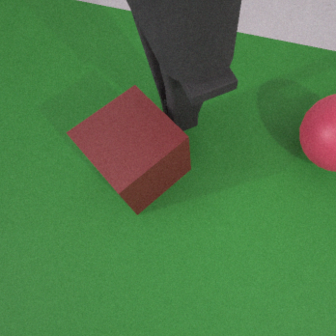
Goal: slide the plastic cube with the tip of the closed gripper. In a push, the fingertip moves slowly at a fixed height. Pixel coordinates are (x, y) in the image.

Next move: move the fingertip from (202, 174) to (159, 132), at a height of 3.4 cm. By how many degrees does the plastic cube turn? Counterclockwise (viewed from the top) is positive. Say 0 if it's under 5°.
38
